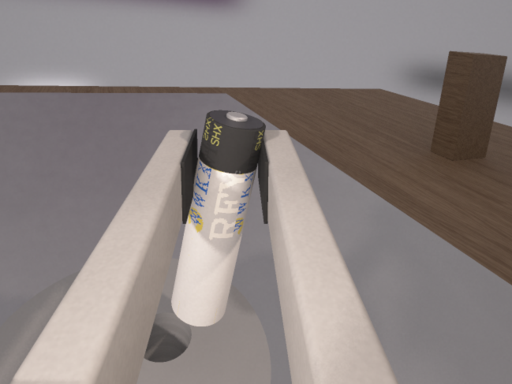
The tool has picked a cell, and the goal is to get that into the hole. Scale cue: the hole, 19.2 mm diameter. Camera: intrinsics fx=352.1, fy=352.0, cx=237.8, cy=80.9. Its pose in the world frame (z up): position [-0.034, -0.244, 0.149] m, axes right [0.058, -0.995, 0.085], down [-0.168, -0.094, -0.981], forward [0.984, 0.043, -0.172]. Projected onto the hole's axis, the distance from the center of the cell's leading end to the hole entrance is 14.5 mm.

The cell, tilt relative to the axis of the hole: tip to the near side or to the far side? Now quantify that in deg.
1 degree to the far side

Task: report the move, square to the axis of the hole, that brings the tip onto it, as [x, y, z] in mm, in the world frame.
[0.4, 11.3, 0.0]

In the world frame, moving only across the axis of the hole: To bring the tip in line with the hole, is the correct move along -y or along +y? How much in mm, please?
11 mm +y

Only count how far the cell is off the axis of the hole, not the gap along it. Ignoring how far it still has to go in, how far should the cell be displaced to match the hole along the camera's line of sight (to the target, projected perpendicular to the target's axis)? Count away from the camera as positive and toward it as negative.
+2 mm

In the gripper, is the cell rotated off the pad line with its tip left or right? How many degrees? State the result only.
11 degrees left

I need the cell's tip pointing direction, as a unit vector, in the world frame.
[0.00, 0.11, -0.99]

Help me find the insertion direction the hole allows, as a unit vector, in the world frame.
[0.00, 0.00, -1.00]
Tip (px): [198, 303]
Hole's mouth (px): [163, 335]
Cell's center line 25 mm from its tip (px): [212, 236]
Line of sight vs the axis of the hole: 44 degrees
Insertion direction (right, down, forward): [-0.09, 0.98, 0.17]
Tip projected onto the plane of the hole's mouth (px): [195, 340]
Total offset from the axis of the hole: 11 mm
